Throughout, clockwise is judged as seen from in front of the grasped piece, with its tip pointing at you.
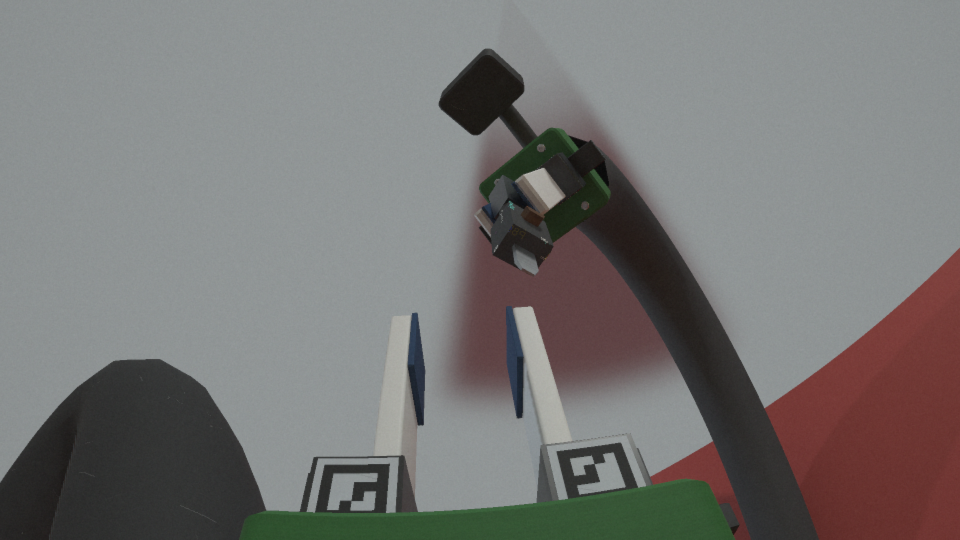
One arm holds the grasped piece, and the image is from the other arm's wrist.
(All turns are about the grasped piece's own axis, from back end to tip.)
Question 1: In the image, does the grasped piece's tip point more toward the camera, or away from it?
toward
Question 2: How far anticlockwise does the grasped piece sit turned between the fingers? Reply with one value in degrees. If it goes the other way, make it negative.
17
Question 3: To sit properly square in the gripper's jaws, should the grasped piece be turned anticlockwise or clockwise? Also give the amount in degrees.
clockwise, 17 deg
